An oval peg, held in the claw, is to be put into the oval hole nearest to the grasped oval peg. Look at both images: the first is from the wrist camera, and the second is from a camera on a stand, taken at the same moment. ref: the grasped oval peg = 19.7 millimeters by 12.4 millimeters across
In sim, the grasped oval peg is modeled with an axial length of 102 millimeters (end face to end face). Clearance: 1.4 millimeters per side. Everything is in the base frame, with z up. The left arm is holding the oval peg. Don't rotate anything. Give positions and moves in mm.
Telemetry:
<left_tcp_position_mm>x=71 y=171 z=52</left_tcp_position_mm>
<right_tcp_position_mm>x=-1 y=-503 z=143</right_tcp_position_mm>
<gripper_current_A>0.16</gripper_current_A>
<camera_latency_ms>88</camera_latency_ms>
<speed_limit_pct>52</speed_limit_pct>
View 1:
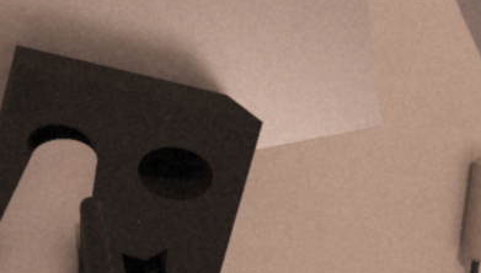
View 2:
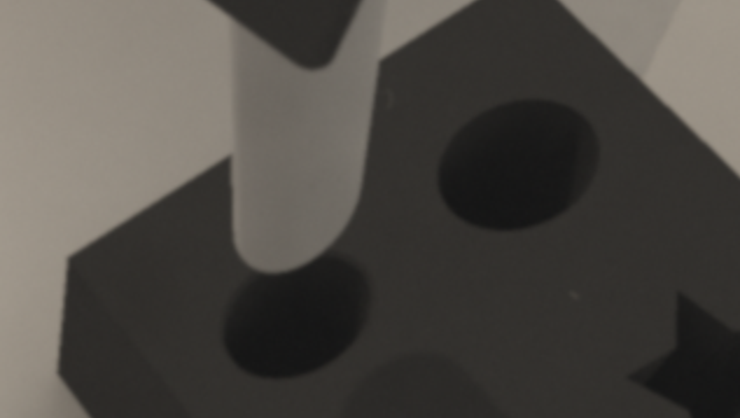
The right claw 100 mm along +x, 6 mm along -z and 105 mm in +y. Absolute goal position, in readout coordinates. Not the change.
x=99 y=-398 z=137
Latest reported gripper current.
0.16 A
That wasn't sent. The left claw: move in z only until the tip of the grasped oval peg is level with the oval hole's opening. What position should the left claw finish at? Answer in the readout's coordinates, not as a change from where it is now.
x=71 y=171 z=26
